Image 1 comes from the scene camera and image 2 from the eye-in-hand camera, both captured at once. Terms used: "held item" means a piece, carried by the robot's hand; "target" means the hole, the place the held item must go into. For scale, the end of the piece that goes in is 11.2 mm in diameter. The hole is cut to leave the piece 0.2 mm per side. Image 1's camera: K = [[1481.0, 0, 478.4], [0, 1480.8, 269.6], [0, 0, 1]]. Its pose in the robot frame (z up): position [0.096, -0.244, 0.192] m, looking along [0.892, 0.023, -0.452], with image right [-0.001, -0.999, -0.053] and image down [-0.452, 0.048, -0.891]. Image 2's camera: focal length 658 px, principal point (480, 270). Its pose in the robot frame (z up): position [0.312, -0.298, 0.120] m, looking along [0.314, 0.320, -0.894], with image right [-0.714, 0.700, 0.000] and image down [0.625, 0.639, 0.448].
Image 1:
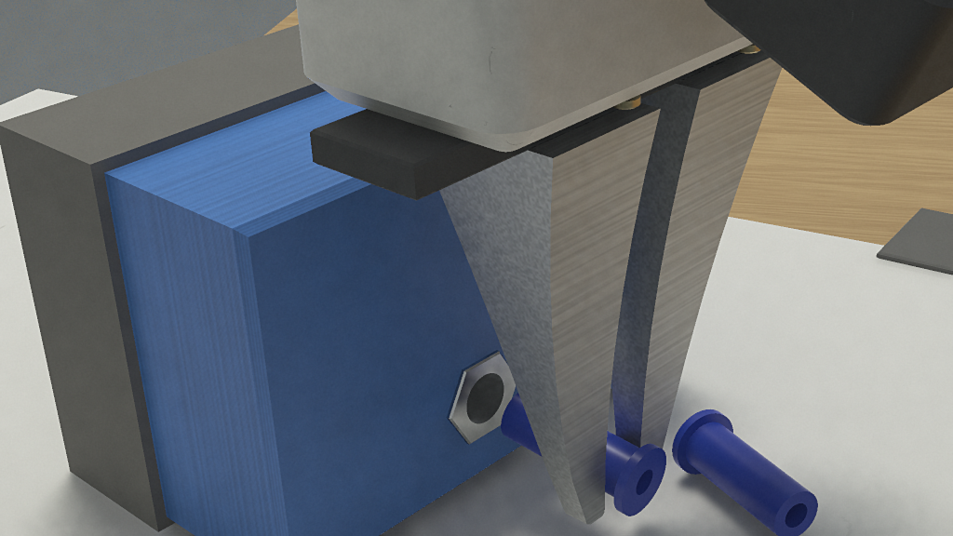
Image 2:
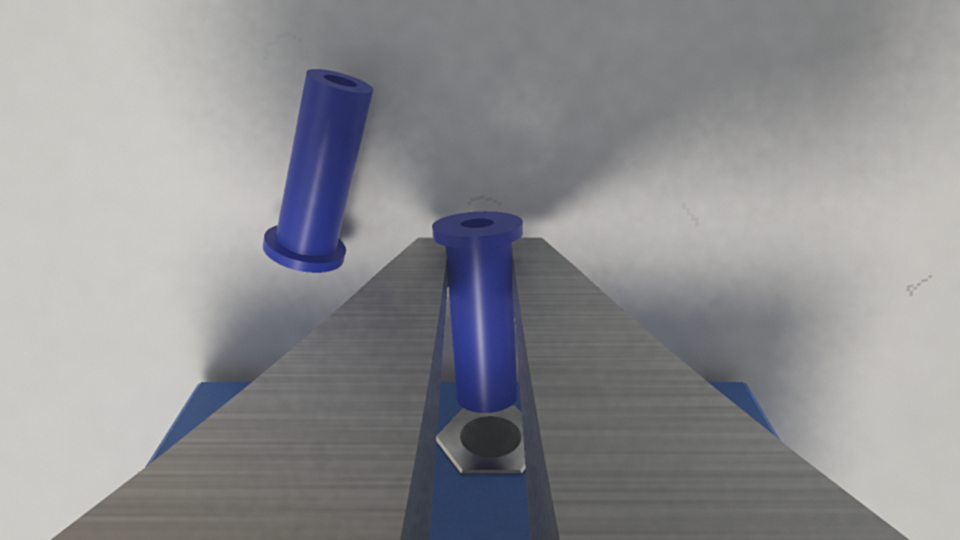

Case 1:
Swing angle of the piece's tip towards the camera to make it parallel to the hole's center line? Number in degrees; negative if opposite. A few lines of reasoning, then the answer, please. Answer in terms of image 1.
If it were straight, the piece would be seen about 54° from end-on
It's seen about 61° from end-on
Its tail end leans 61 - 54 = 7° away from the camera, so its tip points towards the camera
Answer: -7
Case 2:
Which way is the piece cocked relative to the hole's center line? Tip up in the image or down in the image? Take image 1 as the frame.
up
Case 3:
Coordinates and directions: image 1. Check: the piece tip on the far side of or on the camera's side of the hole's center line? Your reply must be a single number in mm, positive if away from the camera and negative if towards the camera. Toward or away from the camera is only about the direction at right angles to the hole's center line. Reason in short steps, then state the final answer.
Image 1: tip at (517, 413), hole at (485, 398)
Image 2: tip at (487, 396), hole at (490, 435)
Let g be the gap along the axis, d the offset away from image 1's camera, and s the offset downward in image 1
s ≈ -0.1 mm
In image 1 it looks 7.6 mm out along the axis: 0.79 g + 0.61 d = 7.6
In image 2 it looks -0.8 mm across the axis (right is positive): -0.76 d + 0.65 s = -0.8
Solving: g = 8.9 mm, d = 1.0 mm
Answer: 1.0
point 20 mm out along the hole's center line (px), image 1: (554, 431)
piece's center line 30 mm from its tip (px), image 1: (631, 475)
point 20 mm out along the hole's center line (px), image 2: (491, 347)
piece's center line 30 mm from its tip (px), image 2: (478, 240)
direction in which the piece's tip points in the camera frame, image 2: [0.05, 0.94, 0.34]
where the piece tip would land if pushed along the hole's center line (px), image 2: (486, 434)
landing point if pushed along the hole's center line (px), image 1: (488, 399)
